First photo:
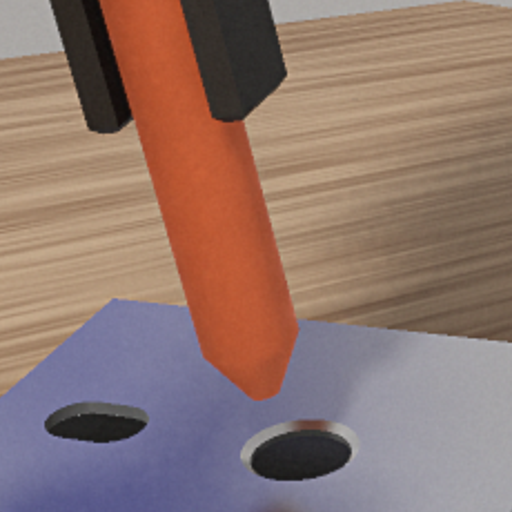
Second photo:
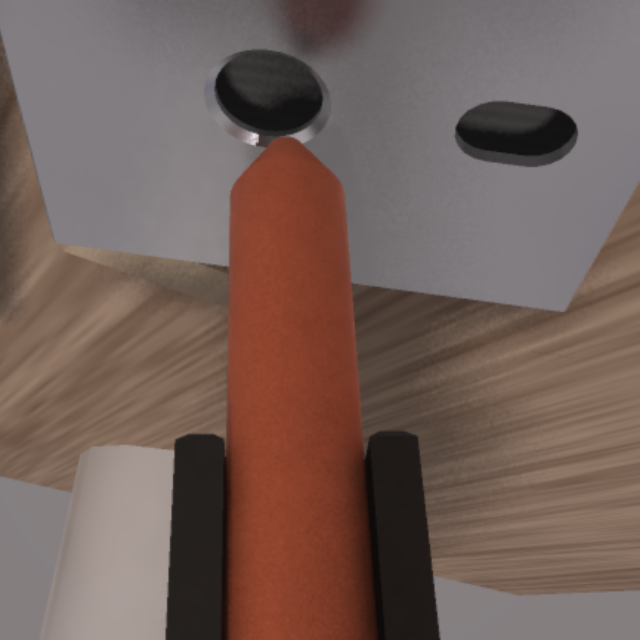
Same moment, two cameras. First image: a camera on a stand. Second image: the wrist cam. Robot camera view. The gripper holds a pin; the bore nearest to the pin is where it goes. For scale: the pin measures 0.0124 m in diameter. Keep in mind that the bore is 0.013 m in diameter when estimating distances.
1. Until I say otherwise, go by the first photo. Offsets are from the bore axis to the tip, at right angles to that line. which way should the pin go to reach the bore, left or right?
right
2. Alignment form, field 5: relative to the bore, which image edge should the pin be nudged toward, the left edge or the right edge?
Right edge
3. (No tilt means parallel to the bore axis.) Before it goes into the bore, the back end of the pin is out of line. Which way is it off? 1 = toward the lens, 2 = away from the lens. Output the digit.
2
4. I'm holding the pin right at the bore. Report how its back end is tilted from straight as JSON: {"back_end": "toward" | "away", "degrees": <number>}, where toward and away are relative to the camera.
{"back_end": "away", "degrees": 3}
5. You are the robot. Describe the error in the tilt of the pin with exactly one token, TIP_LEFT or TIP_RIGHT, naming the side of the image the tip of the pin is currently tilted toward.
TIP_RIGHT
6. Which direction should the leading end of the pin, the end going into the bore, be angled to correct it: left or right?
left
